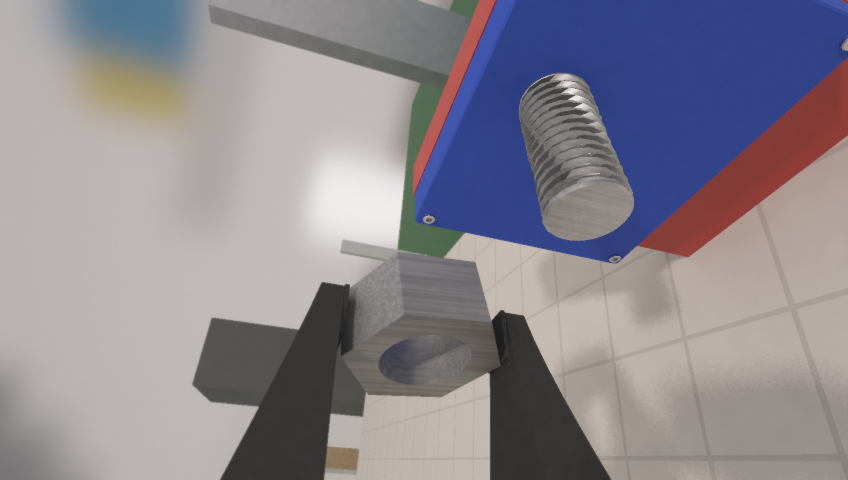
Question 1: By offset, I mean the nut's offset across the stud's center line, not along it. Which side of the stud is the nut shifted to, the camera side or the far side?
The far side, 17.1 mm.

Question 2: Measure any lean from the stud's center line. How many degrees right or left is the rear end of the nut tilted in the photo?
8° right.

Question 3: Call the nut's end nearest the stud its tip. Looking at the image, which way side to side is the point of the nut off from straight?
Left

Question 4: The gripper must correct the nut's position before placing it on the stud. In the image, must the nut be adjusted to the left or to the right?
To the right

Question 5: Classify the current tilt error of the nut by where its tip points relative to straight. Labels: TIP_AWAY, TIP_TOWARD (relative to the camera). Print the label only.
TIP_AWAY

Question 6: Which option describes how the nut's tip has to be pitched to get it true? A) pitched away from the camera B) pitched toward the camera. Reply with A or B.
B

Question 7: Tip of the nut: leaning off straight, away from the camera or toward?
Away
